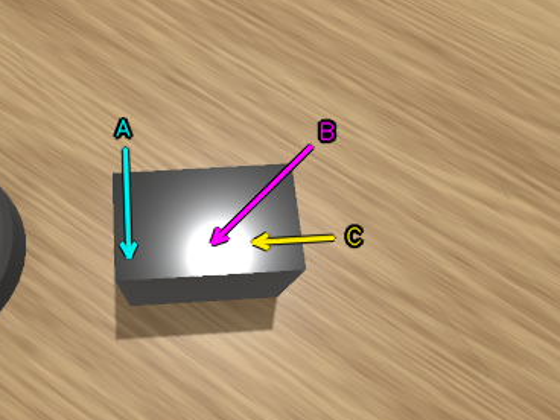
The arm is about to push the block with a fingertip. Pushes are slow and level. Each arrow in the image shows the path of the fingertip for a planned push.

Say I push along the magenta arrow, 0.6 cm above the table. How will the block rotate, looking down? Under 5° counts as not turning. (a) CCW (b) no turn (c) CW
c
